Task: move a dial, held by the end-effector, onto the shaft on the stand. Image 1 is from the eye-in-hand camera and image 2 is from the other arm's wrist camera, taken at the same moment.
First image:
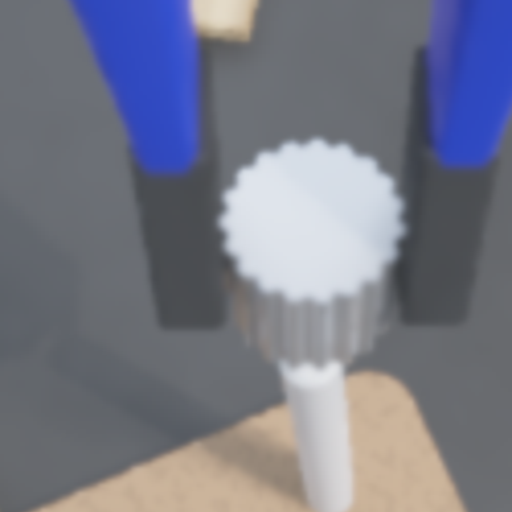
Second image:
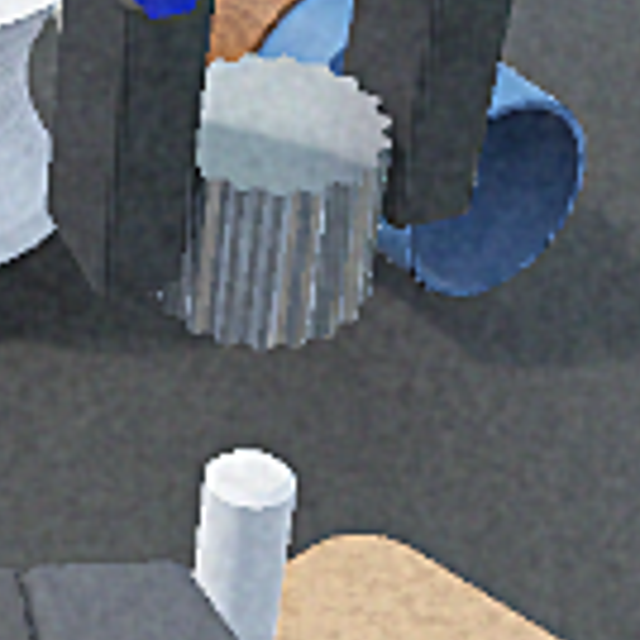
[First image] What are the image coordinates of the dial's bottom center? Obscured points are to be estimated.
(311, 296)
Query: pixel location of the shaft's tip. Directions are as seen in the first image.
(309, 354)
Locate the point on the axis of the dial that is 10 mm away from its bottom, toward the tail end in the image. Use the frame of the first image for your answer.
(312, 244)
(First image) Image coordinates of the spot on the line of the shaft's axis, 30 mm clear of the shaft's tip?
(292, 239)
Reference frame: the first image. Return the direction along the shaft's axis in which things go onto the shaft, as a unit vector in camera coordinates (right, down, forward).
[0.07, 0.21, 0.98]
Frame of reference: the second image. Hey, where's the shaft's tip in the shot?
(251, 471)
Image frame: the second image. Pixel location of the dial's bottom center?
(256, 276)
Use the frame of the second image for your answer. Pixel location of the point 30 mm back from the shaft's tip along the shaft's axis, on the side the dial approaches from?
(291, 142)
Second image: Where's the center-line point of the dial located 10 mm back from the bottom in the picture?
(268, 171)
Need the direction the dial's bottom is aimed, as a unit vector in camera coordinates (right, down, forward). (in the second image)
[0.00, 0.77, 0.64]
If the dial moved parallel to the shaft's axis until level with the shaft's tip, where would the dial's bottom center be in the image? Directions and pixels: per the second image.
(233, 469)
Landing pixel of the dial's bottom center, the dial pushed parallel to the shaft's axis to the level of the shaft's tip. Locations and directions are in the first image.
(320, 360)
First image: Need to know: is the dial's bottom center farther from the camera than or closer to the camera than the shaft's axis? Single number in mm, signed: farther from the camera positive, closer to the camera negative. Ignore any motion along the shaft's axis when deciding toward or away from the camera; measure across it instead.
-0.8
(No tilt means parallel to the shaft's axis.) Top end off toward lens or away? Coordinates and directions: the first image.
away
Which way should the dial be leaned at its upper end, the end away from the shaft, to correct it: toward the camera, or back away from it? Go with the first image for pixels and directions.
Toward the camera
